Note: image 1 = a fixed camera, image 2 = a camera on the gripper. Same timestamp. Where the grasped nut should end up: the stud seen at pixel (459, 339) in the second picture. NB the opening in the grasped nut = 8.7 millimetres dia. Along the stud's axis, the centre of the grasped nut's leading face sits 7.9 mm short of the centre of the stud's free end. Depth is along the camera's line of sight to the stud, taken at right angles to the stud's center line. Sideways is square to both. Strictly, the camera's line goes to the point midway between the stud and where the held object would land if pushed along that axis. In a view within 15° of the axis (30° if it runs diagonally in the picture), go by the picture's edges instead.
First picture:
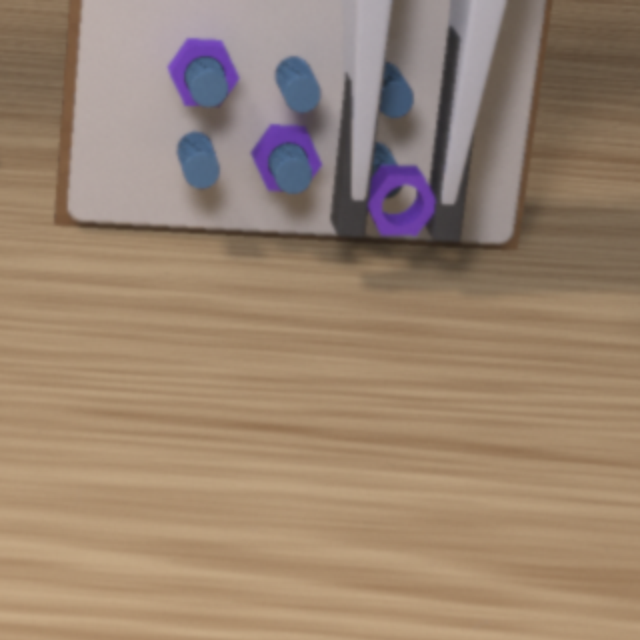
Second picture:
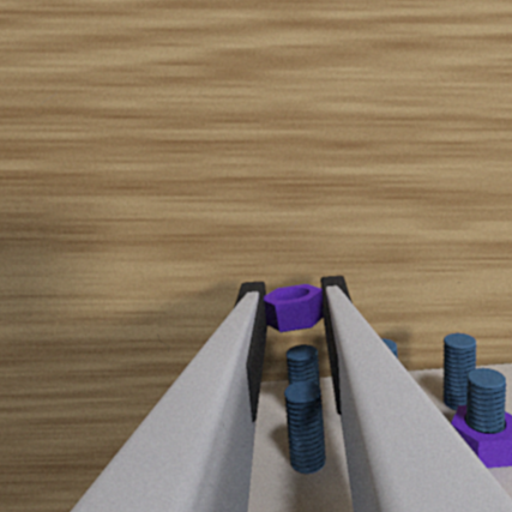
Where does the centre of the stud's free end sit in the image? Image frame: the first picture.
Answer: (201, 171)
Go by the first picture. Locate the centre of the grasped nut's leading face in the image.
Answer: (395, 194)
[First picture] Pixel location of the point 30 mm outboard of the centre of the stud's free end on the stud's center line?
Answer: (215, 212)
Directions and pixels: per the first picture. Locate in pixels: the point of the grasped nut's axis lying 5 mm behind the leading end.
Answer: (400, 202)
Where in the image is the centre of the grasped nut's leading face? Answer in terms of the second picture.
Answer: (296, 320)
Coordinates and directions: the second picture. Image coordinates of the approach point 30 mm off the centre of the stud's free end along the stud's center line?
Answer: (461, 219)
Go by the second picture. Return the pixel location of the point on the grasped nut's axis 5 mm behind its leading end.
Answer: (293, 301)
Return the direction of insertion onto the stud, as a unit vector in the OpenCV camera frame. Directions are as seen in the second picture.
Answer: [0.06, 0.96, 0.26]
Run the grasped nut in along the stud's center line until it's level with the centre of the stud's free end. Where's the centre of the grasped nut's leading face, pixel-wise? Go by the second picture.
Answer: (298, 350)
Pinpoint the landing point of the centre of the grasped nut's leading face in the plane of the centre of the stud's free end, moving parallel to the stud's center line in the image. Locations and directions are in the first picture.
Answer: (389, 183)
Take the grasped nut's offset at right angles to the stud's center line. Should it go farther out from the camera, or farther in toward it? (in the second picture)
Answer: Farther out from the camera, 5.6 mm.
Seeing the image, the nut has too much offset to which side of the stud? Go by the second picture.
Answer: The left
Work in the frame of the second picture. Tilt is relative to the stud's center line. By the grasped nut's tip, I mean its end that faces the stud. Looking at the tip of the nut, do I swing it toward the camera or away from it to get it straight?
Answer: Away
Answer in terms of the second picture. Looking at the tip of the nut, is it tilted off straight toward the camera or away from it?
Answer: Toward
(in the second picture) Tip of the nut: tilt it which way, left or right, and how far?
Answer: 5° to the left
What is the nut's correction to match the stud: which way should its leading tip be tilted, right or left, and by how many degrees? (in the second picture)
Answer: Left, 5 degrees
